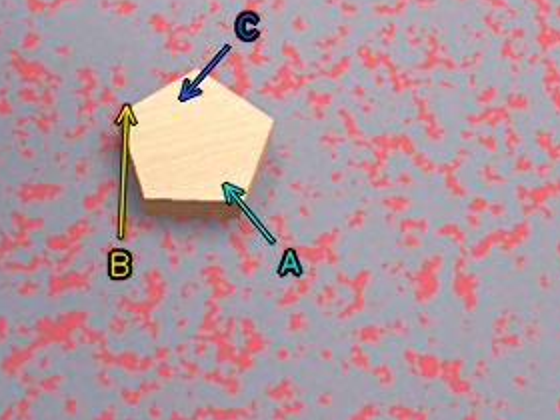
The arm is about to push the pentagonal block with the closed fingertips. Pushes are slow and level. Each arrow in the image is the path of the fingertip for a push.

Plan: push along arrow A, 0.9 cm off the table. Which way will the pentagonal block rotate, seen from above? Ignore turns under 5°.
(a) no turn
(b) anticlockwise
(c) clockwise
a
